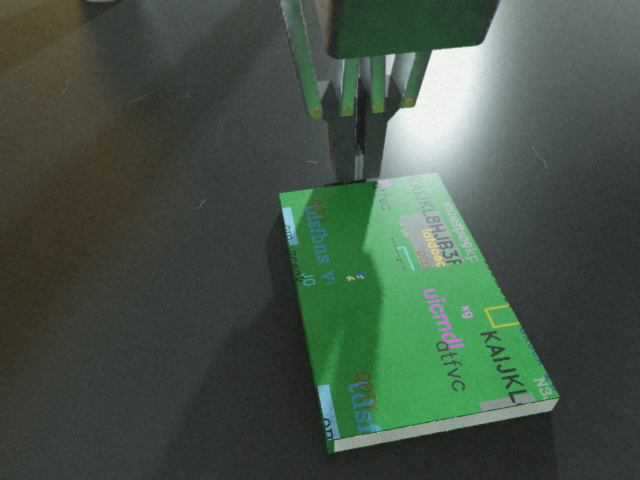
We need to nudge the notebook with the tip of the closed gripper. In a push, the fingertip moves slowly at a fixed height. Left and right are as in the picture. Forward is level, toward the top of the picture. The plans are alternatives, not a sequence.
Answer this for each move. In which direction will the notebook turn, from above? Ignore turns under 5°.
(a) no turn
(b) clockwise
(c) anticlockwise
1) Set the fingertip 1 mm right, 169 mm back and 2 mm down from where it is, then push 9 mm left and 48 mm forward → b
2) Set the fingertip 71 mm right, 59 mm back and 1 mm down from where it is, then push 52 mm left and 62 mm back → b
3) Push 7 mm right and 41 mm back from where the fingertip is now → a
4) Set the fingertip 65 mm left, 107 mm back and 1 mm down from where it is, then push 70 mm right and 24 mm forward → a
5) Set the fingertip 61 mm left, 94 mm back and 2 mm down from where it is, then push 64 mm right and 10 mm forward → a
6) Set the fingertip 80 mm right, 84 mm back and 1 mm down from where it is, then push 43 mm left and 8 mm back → b
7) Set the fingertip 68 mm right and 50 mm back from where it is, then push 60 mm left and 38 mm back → a
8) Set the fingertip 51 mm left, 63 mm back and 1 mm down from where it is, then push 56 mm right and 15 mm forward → b
